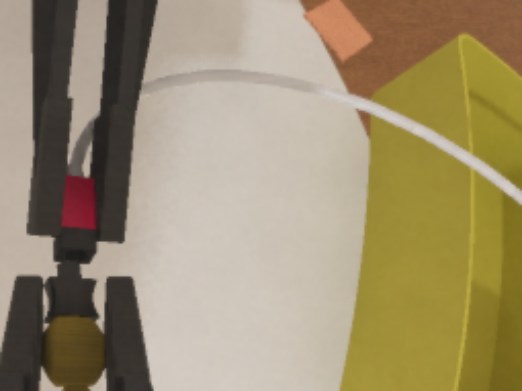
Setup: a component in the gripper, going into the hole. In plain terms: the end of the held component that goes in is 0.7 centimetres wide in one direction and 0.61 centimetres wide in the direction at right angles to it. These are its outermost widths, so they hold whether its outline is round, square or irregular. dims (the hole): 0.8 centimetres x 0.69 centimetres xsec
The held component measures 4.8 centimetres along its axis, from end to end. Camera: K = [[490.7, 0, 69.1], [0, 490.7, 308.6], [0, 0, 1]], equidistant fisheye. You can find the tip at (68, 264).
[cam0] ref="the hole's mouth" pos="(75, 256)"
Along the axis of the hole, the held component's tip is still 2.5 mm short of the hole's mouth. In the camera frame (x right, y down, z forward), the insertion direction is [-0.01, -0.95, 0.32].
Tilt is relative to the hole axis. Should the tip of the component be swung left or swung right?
It should be swung right.
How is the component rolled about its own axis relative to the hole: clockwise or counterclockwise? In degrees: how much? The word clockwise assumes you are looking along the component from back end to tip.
Unclear from this view: somewhere between 36.0° clockwise and 2.0° counterclockwise. A closer look or another angle would help.
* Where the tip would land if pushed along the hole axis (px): (68, 256)
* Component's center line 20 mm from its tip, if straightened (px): (69, 334)
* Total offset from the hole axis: 2 mm
